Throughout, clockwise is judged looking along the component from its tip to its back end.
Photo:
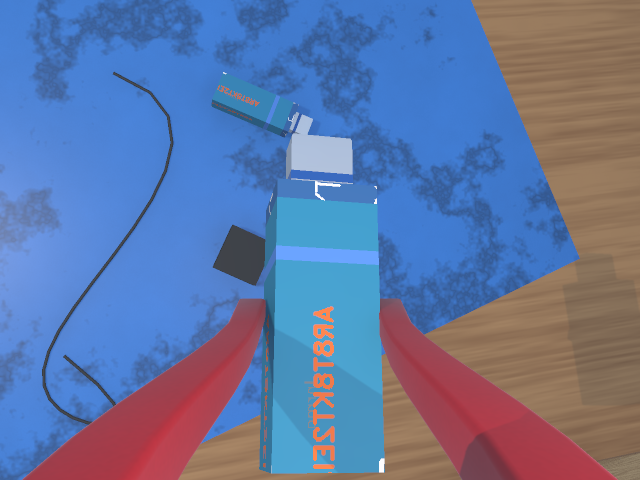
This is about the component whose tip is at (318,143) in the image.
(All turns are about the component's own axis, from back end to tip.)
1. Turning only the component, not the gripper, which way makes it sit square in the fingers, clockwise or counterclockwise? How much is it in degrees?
clockwise, 11°
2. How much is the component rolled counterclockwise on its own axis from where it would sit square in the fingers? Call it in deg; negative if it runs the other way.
11
